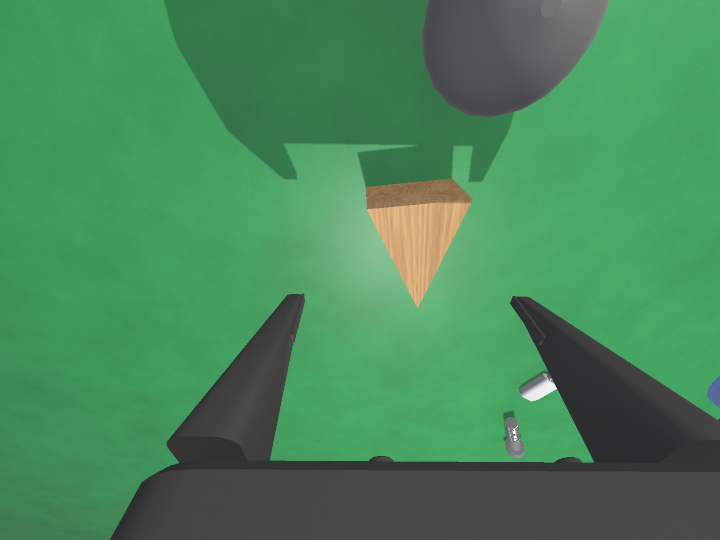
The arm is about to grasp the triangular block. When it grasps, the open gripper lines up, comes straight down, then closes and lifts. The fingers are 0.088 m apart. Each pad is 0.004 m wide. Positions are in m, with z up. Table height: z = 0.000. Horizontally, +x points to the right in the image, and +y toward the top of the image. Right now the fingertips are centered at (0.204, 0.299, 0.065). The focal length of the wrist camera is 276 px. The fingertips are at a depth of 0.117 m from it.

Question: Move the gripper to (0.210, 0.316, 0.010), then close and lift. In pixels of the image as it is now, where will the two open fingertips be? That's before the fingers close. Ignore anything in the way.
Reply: (328, 210) and (485, 212)

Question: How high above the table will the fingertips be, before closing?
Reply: 0.010 m

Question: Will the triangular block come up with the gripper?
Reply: Yes.
